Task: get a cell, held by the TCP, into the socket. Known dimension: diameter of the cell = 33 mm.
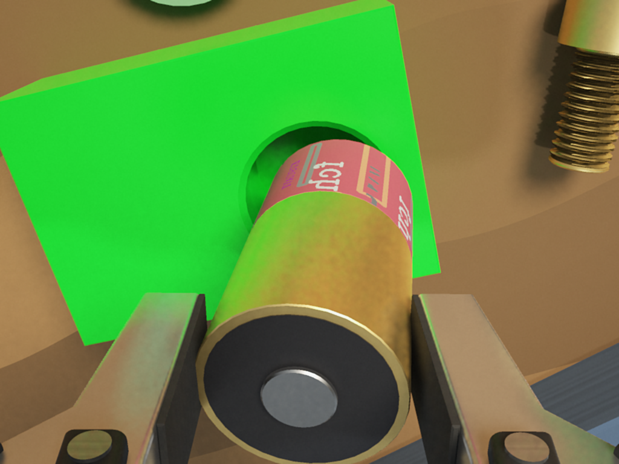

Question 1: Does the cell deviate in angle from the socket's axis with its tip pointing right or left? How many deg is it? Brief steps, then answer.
Tip at (340, 205)
50 mm back along its center line: (309, 347)
If it were straight, that would be at (353, 316)
The difference has a component of 46.4 px left
At about 6.18 px/mm, that's 46.4 / 6.18 = 7.5 mm
Its back end leans asin(7.5 / 50) = 9° that way, so its tip points right
=> 9 degrees right

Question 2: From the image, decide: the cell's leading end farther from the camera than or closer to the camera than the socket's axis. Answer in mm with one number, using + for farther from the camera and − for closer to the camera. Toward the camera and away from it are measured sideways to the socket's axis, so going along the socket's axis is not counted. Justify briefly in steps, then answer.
Tip at (340, 205), socket at (317, 198)
Gap along the axis ≈ 4.3 mm
Pushed straight in, it lands at (339, 199)
Its miss has a component of 2.3 px farther from the camera
Scale that way ≈ 3.98 px/mm
Offset = 2.3 / 3.98 = 0.6 mm
=> 0.6

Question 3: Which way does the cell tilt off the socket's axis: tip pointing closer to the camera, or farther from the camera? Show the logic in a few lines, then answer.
Tip at (340, 205)
50 mm back along its center line: (309, 347)
If it were straight, that would be at (353, 316)
The difference has a component of 30.8 px farther from the camera
At about 5.33 px/mm, that's 30.8 / 5.33 = 5.8 mm
Its back end leans asin(5.8 / 50) = 7° that way, so its tip points closer to the camera
=> closer

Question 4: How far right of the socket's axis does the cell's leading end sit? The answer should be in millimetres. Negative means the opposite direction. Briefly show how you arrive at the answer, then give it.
Tip at (340, 205), socket at (317, 198)
Gap along the axis ≈ 4.3 mm
Pushed straight in, it lands at (339, 199)
Its miss has a component of 22.2 px right
Scale that way ≈ 4.24 px/mm
Offset = 22.2 / 4.24 = 5.2 mm
=> 5.2
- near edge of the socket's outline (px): (311, 128)
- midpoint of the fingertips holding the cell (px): (308, 333)
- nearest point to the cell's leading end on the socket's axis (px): (317, 205)
